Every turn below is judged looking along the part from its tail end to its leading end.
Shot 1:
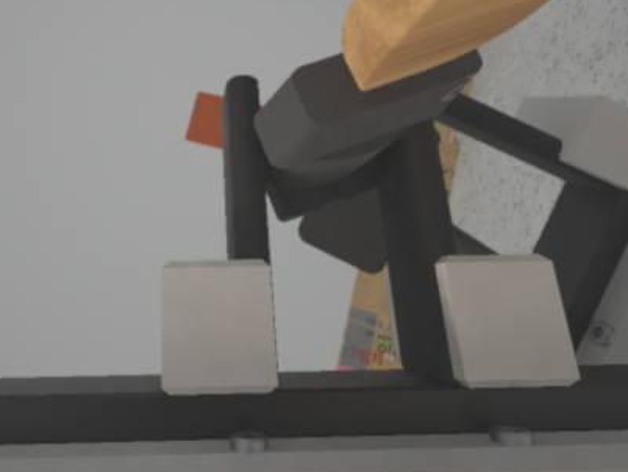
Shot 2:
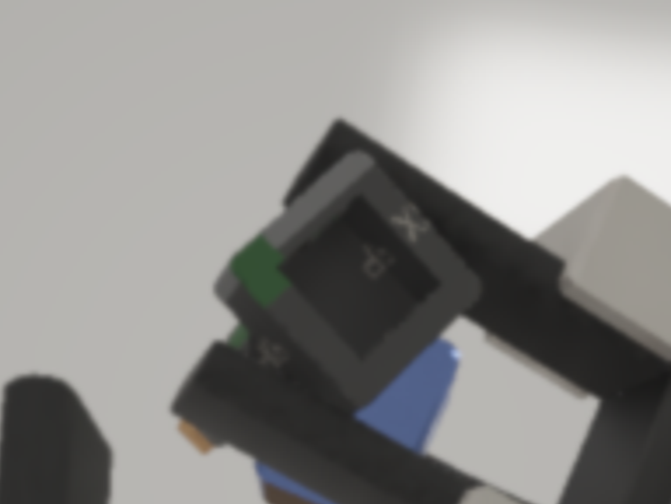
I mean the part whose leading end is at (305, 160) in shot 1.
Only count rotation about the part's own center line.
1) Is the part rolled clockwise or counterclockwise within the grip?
counterclockwise

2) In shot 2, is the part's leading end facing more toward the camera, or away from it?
toward
